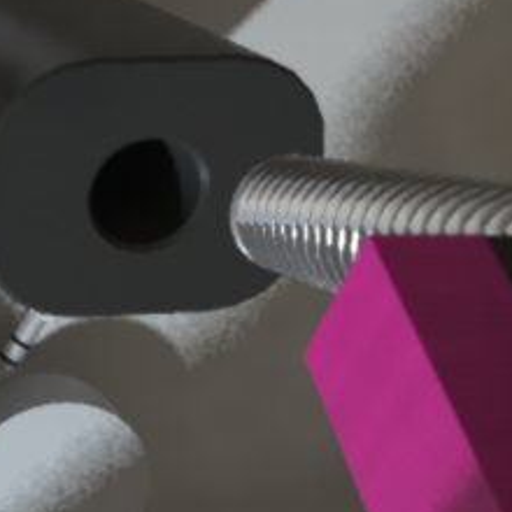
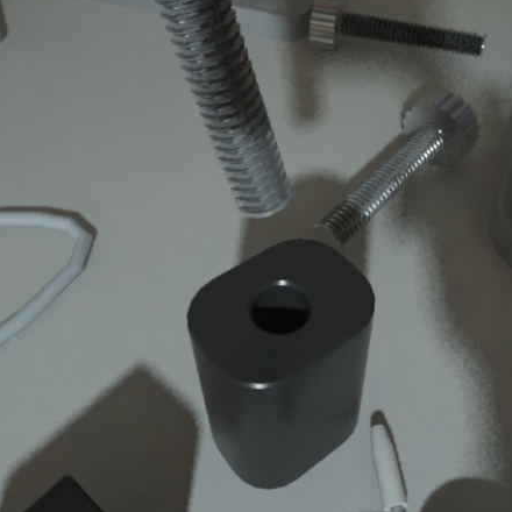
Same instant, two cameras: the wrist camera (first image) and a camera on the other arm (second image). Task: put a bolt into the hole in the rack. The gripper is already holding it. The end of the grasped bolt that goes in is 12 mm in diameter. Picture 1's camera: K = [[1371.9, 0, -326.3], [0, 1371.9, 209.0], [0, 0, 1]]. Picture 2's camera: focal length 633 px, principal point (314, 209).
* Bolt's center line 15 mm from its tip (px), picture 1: (357, 229)
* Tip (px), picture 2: (265, 200)
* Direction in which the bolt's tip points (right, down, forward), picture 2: [0.22, 0.76, 0.61]
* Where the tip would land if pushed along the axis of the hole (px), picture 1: (170, 136)
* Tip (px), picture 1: (287, 213)
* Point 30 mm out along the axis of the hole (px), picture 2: (277, 215)
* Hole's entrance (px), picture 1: (148, 194)

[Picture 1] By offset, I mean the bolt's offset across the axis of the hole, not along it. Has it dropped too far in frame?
No

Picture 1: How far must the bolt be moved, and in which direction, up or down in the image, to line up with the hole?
7.0 mm down

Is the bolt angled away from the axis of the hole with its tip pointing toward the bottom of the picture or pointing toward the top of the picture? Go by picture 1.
Down

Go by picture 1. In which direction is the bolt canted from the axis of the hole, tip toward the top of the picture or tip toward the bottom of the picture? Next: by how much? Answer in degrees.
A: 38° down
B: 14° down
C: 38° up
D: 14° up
B
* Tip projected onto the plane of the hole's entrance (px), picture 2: (269, 283)

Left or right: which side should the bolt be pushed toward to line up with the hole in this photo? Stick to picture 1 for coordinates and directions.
left
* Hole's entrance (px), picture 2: (280, 306)
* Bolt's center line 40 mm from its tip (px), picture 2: (198, 13)
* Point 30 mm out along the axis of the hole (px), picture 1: (273, 290)
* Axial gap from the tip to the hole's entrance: 27.3 mm

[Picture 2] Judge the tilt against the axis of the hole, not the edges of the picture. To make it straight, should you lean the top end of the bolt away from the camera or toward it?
toward

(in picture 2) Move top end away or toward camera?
toward
